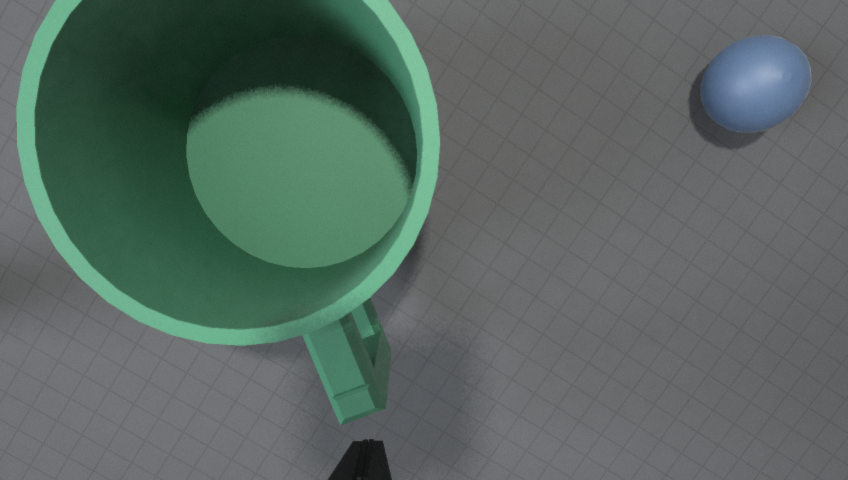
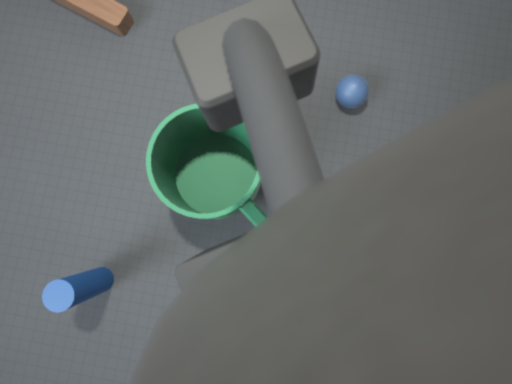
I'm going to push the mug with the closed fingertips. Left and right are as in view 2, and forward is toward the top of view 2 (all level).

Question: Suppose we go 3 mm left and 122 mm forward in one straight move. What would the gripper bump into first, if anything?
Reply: The mug
